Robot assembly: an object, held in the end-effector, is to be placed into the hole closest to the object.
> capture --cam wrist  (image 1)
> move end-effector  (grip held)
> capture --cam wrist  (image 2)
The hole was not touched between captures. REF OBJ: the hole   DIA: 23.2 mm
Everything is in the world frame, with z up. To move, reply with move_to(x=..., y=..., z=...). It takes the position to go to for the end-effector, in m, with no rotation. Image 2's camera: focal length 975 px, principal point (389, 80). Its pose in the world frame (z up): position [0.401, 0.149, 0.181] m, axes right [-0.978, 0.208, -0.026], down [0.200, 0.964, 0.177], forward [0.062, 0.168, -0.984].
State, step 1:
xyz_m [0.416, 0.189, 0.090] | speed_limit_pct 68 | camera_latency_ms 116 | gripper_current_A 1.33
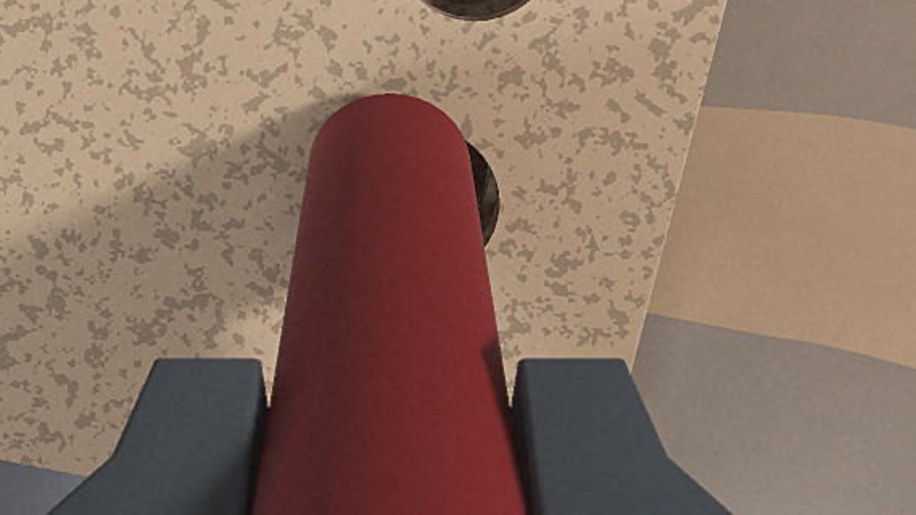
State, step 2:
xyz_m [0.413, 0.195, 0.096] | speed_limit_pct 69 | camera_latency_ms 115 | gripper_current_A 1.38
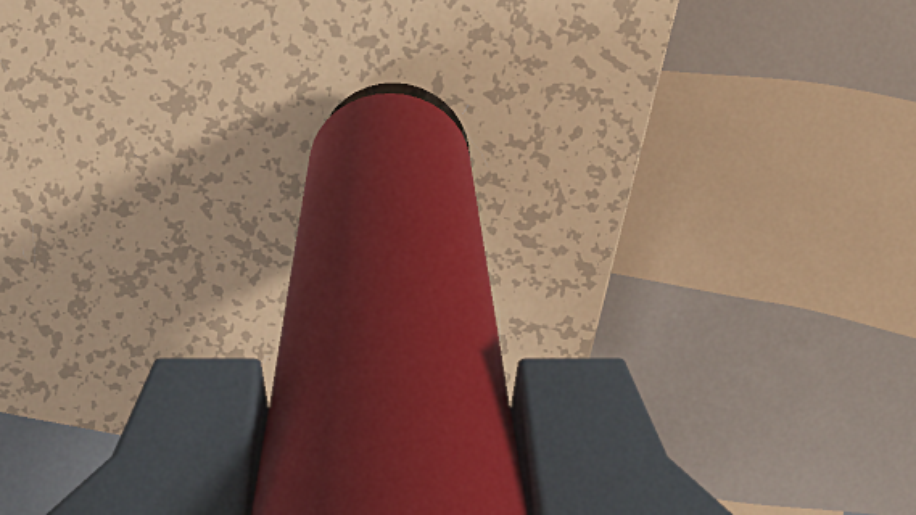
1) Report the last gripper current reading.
1.38 A

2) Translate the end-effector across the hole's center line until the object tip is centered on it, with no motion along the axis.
move_to(x=0.413, y=0.196, z=0.096)

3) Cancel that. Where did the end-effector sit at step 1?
[0.416, 0.189, 0.090]

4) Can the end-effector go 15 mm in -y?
move_to(x=0.413, y=0.180, z=0.096)
